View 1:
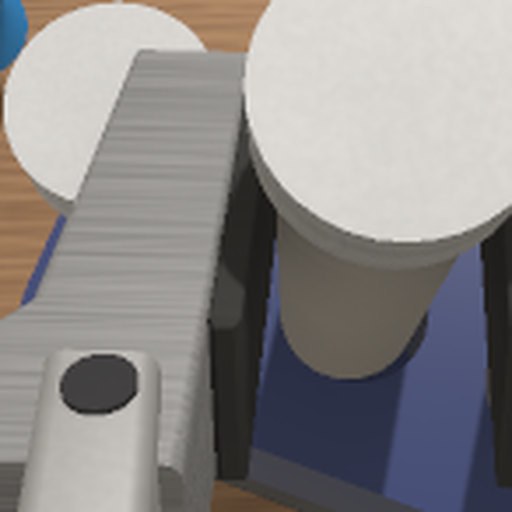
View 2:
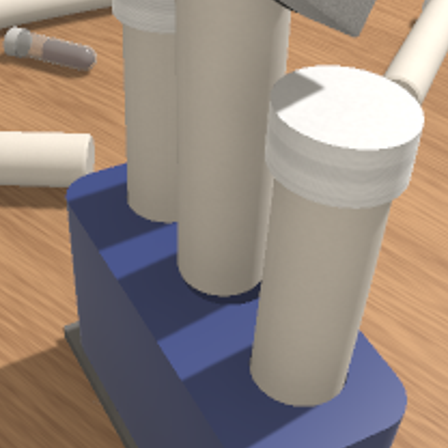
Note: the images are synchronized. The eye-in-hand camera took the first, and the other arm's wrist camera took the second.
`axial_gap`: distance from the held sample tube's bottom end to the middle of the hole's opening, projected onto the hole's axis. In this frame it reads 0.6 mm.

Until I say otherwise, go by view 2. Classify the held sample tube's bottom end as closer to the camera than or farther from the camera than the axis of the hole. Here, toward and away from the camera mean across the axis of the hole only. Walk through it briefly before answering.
Bottom at (222, 266), hole at (227, 272)
Gap along the axis ≈ 0.6 mm
Pushed straight in, it lands at (221, 268)
Its miss has a component of 3.3 px farther from the camera
Scale that way ≈ 3.56 px/mm
Offset = 3.3 / 3.56 = 0.9 mm
=> Farther
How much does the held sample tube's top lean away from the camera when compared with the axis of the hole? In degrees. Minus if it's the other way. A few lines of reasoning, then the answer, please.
Bottom at (222, 266)
50 mm back along its center line: (231, 44)
If it were straight, that would be at (237, 35)
The difference has a component of 9.0 px closer to the camera
At about 2.96 px/mm, that's 9.0 / 2.96 = 3.0 mm
Its top leans asin(3.0 / 50) = 3° that way, so its bottom points farther from the camera
=> -3
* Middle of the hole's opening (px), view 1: (359, 312)
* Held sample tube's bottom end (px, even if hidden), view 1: (347, 311)
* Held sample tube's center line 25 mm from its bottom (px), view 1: (356, 277)
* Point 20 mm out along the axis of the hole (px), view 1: (362, 275)
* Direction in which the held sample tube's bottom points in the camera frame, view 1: [-0.05, 0.32, 0.95]
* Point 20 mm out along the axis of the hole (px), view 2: (234, 191)
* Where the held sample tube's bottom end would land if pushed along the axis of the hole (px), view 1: (347, 312)
